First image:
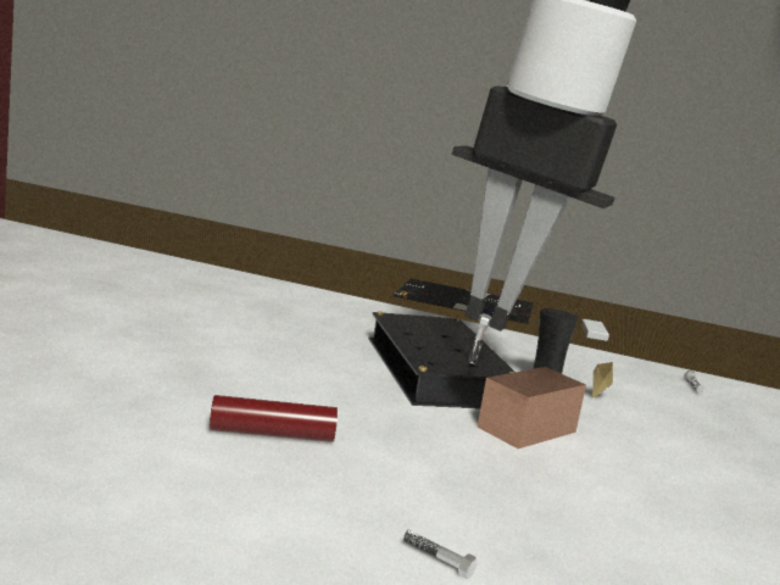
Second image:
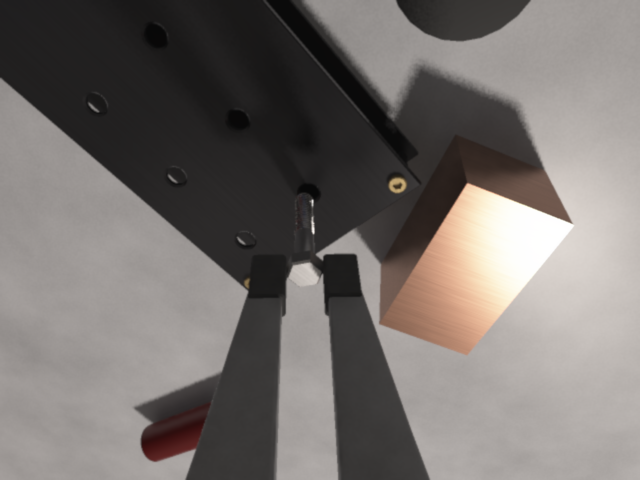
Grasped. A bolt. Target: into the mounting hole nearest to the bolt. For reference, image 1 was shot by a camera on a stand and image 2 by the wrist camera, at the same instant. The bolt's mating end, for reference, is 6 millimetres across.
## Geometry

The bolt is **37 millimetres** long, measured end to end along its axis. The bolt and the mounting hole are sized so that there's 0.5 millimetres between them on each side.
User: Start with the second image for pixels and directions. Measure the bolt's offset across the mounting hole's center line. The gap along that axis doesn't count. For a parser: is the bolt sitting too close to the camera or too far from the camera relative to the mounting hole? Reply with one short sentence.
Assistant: It is too far from the camera.
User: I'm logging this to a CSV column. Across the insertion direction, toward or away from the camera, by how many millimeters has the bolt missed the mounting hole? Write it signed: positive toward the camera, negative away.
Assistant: -1
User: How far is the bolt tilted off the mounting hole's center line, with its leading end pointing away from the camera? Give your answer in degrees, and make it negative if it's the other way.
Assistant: -1
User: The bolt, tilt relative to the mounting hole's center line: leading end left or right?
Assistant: Left
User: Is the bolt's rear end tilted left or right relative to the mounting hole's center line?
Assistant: Right
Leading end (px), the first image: (472, 361)
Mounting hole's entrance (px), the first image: (473, 365)
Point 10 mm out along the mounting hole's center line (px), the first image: (475, 353)
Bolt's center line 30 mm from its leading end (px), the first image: (483, 325)
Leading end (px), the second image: (303, 200)
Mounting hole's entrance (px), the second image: (309, 193)
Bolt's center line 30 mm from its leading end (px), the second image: (304, 258)
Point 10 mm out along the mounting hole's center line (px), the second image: (305, 209)
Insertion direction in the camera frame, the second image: [0.11, -0.57, 0.81]
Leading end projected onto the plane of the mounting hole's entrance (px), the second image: (305, 195)
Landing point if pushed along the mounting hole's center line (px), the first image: (471, 365)
